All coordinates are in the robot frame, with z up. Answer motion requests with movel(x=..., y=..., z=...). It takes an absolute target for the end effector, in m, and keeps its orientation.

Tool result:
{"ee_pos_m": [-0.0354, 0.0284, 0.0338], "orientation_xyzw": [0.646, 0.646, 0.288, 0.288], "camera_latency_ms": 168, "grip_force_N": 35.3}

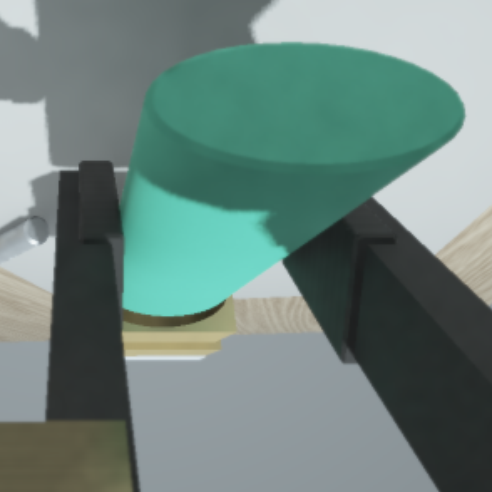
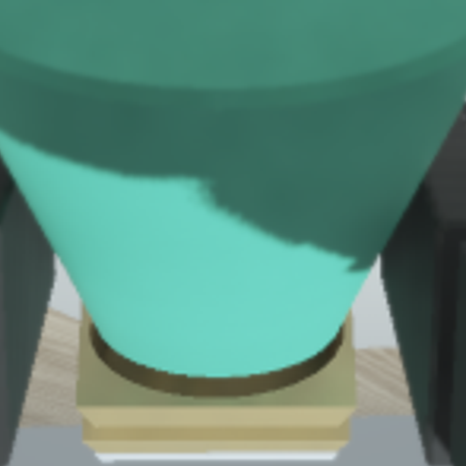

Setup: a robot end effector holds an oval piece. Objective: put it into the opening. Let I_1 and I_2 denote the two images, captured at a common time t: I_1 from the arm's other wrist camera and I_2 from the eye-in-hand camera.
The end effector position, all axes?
[-0.0354, 0.0284, 0.0338]
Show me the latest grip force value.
35.3 N
